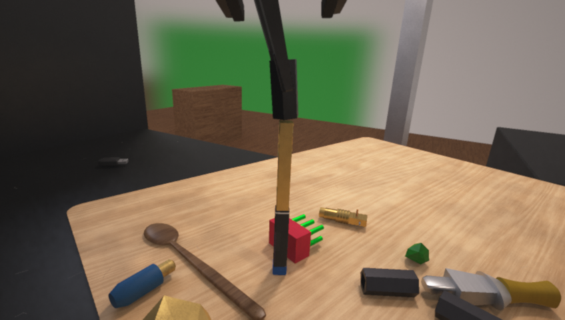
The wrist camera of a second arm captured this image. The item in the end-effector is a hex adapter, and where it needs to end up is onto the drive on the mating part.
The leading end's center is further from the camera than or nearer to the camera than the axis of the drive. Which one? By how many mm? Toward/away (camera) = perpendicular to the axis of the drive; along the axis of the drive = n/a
Unclear from this view: probably between 1 mm nearer and 13 mm further. I'd look again from closer, or from another side.
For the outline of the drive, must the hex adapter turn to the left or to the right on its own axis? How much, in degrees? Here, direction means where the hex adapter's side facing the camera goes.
10 degrees right
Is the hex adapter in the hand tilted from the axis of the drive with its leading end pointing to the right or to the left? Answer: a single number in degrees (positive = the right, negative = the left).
5
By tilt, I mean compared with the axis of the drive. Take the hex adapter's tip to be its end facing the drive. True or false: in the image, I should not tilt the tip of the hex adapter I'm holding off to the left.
False
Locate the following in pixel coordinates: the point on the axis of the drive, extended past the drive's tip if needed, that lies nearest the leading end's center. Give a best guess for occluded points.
x=286, y=118
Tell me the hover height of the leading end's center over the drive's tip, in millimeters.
2
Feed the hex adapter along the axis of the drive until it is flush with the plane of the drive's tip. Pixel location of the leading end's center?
x=285, y=120
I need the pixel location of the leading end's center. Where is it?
x=285, y=117
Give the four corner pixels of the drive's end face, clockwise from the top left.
x=279, y=120, x=292, y=120, x=293, y=123, x=279, y=122
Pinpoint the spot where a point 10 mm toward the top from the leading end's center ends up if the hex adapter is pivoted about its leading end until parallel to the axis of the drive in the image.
x=286, y=103
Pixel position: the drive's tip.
x=286, y=121
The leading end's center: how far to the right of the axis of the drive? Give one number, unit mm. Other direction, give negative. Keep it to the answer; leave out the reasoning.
0
